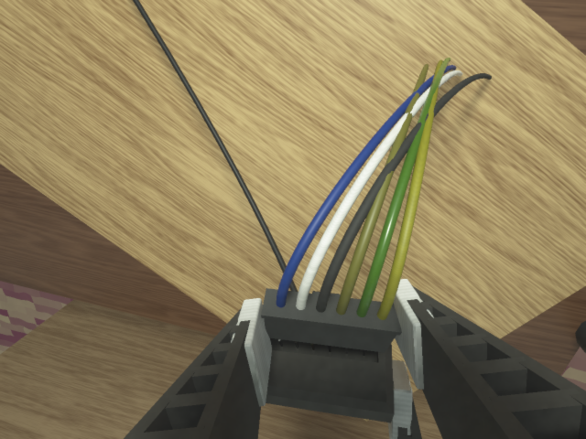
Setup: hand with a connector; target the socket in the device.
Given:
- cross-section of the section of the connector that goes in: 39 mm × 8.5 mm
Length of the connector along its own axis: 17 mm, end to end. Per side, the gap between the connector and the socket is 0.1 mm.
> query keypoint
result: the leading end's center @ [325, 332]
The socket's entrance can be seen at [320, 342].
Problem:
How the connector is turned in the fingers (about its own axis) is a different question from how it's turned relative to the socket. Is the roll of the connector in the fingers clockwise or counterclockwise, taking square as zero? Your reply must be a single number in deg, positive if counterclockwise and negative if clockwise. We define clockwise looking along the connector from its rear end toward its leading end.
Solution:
-11
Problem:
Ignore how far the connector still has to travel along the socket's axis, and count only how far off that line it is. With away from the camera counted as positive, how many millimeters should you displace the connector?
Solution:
-0.7 mm
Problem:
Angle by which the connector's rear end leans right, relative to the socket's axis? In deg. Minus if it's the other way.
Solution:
10
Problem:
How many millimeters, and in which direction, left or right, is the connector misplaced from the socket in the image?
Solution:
2.4 mm, right
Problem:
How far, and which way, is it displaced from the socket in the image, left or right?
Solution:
2.4 mm right
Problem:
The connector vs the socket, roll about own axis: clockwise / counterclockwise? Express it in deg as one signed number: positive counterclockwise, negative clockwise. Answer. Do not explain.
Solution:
3
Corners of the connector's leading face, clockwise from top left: [270, 314], [382, 327], [384, 353], [266, 337]
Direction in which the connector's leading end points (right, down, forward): [-0.02, 0.67, 0.74]
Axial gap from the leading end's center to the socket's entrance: 5.8 mm
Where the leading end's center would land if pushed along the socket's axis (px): [326, 339]
